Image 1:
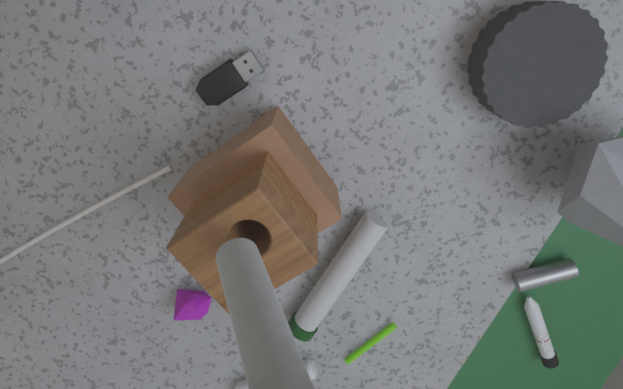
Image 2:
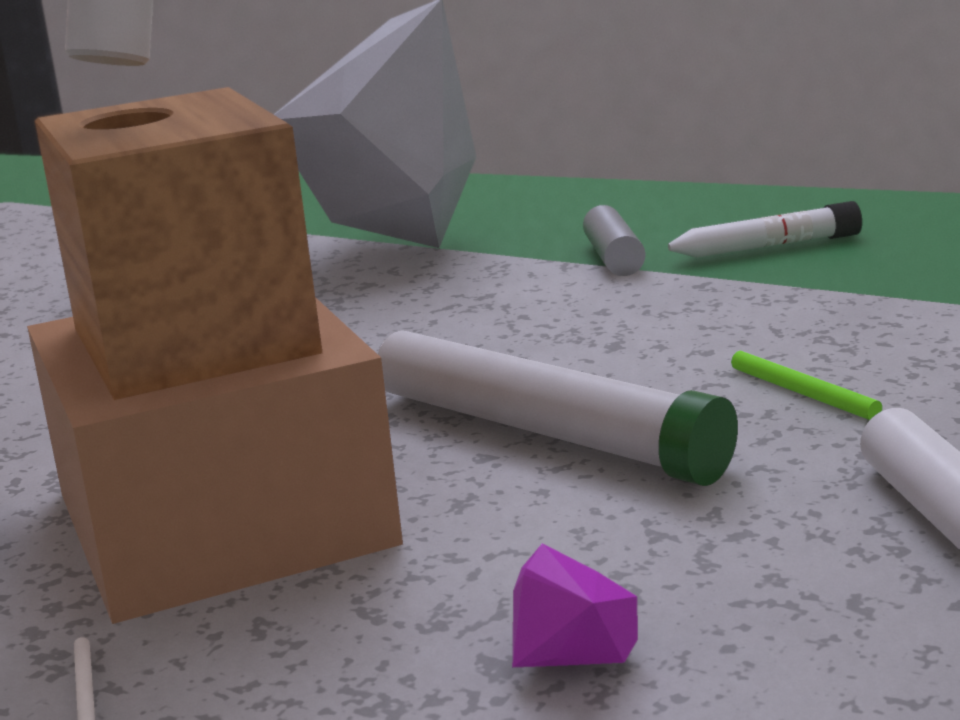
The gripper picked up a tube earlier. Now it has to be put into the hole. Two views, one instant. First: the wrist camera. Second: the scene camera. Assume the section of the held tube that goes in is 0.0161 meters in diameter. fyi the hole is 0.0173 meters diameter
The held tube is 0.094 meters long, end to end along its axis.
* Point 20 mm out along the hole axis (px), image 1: (241, 266)
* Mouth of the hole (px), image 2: (126, 118)
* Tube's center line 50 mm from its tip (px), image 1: (269, 354)
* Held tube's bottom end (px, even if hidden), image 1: (236, 254)
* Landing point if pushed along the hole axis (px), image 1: (241, 238)
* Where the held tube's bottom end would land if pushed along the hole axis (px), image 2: (117, 121)
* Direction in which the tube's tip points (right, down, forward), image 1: [-0.33, -0.46, 0.83]
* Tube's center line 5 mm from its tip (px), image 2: (108, 34)
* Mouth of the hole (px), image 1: (249, 239)
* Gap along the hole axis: 12.2 mm
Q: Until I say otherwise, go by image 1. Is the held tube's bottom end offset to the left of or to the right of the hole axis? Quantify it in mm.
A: Left, 3.0 mm
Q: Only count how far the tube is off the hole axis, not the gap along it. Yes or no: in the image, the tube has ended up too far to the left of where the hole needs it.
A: Yes
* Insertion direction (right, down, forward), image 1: [0.00, -0.40, 0.92]
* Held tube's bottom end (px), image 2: (107, 60)
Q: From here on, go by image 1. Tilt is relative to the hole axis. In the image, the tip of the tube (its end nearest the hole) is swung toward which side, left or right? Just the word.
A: left
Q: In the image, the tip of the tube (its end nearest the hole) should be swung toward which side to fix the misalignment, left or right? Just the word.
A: right
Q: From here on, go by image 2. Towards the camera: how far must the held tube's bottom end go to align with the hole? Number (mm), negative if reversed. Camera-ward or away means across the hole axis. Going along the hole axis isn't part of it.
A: -2.5
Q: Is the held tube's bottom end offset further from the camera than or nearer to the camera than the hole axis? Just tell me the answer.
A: Nearer
